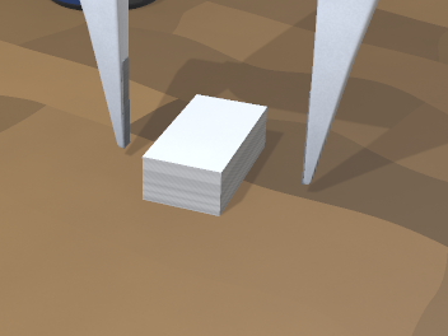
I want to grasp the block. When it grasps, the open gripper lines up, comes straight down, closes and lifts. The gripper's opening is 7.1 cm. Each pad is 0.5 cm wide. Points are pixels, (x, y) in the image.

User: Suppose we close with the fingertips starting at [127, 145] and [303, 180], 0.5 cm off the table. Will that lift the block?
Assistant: Yes
